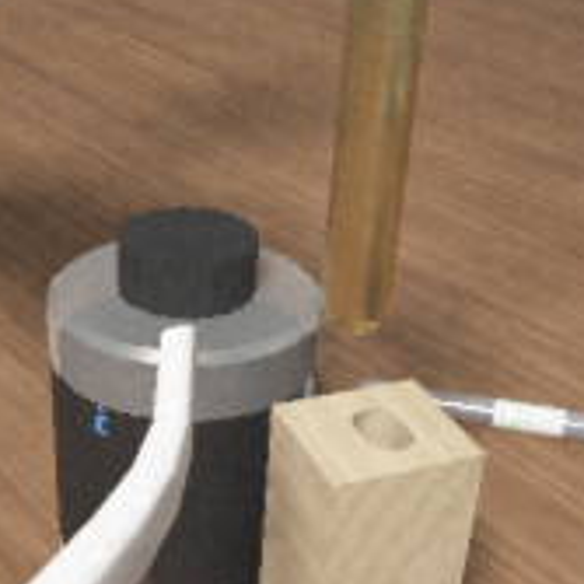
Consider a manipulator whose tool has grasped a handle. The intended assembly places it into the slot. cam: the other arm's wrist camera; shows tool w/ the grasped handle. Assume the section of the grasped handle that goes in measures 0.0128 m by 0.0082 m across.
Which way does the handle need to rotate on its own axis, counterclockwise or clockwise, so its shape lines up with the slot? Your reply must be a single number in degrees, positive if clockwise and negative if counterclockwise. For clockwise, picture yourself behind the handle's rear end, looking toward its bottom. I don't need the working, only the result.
26

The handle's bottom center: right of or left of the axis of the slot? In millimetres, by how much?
7.4 mm left

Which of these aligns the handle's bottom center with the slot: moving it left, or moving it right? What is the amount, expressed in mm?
7.4 mm right

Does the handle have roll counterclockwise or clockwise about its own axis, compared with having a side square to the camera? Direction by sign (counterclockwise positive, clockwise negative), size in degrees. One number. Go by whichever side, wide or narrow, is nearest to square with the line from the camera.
-34

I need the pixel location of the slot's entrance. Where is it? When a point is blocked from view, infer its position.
[382, 429]

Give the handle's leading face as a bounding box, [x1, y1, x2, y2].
[332, 316, 373, 335]

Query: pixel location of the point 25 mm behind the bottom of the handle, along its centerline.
[367, 190]

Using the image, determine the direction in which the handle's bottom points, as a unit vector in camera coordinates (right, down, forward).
[-0.05, 0.85, 0.52]

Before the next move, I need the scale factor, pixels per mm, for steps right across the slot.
5.5

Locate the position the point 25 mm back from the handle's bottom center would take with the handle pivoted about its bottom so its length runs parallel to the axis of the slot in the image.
[367, 190]

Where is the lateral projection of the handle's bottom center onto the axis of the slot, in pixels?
[394, 335]

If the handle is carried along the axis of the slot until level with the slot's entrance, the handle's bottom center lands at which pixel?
[342, 419]
